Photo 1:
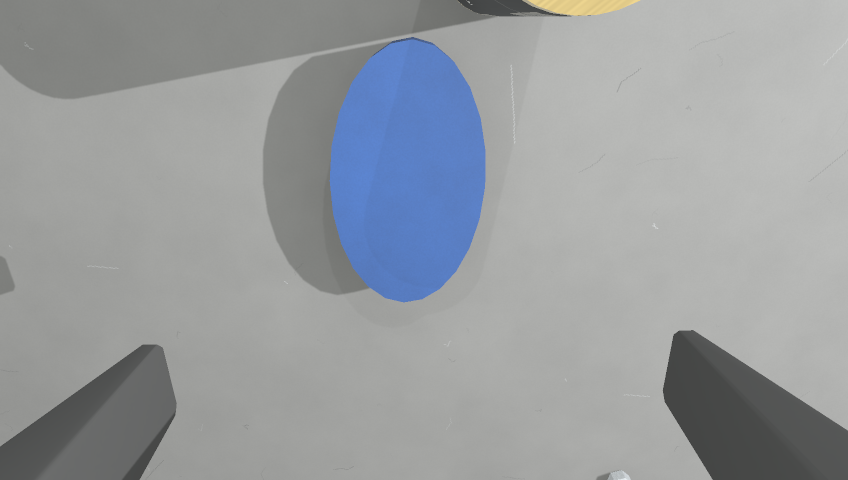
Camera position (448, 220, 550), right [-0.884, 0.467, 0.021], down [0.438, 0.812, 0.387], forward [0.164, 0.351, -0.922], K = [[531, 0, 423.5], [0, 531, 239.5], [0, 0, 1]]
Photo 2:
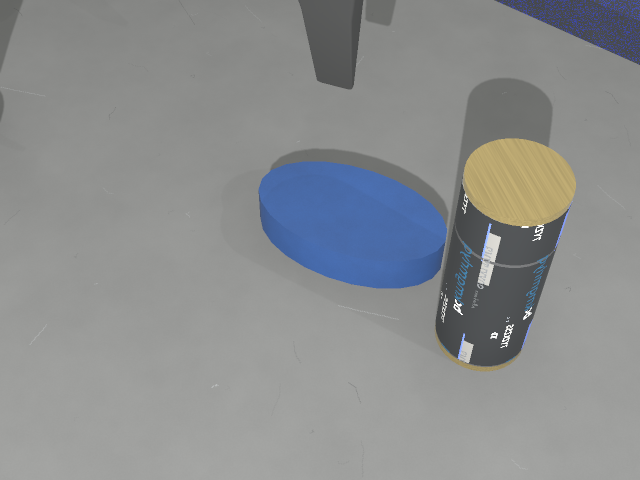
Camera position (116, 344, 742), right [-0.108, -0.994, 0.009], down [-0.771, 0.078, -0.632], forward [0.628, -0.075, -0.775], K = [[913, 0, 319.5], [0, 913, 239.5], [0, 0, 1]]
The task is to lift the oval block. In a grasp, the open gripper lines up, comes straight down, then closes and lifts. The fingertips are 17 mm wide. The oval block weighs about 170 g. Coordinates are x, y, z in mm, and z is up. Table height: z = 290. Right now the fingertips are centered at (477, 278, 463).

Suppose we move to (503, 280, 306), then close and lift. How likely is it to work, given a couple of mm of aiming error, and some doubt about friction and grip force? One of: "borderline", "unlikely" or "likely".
unlikely

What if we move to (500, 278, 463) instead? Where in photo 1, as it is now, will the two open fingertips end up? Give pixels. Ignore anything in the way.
(79, 421) and (561, 407)

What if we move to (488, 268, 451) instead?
(123, 329) and (580, 317)

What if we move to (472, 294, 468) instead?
(233, 442) and (725, 428)

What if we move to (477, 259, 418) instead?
(198, 218) and (570, 209)

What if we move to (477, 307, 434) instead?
(287, 388) and (653, 378)

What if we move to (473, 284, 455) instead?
(222, 362) and (678, 350)
